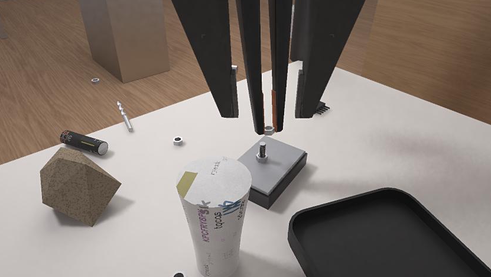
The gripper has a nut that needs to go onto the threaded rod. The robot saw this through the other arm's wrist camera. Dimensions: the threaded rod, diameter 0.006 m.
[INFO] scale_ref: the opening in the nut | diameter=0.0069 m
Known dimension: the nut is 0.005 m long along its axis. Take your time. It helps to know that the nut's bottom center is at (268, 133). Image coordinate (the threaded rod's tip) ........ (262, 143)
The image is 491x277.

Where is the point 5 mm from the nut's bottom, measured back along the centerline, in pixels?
(268, 128)

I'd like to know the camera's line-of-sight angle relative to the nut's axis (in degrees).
60 deg

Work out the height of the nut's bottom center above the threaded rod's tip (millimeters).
11.0 mm

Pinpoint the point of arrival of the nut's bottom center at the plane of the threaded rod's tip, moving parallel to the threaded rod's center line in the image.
(267, 143)

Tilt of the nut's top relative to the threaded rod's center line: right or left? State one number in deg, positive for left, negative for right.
4

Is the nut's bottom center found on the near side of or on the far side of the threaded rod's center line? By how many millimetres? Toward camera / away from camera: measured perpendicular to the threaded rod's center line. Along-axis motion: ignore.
Far side, 1.2 mm

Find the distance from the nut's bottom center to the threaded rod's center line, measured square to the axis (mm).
4.7 mm
